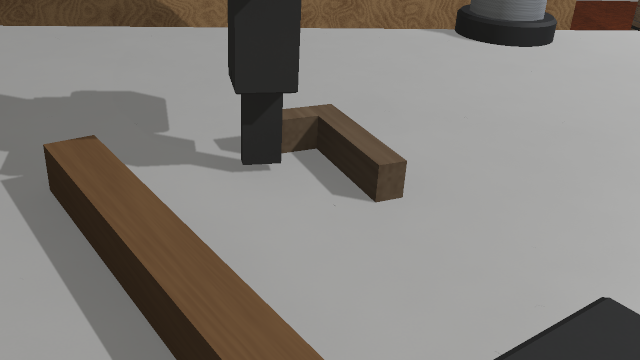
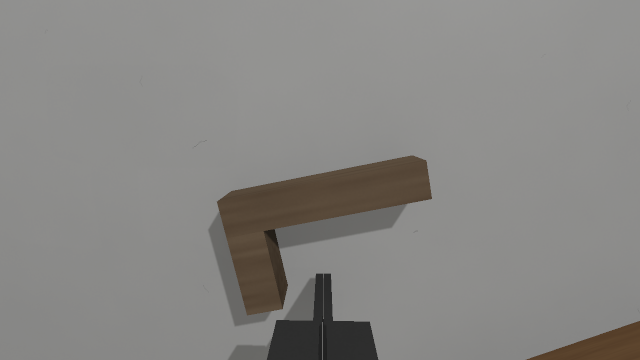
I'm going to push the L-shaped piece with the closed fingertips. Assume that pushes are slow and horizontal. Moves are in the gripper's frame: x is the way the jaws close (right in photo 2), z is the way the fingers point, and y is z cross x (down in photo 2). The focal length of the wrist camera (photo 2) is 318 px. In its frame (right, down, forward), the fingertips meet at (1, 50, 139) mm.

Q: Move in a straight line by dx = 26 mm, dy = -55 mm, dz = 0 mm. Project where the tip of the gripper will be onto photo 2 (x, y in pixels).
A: (387, 170)

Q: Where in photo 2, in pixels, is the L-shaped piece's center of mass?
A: (304, 215)

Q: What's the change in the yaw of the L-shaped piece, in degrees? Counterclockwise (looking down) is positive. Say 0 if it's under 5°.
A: 23

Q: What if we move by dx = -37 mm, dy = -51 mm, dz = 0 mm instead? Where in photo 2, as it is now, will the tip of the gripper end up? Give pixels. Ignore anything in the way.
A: (234, 178)

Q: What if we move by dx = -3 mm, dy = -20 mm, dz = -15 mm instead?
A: (316, 265)
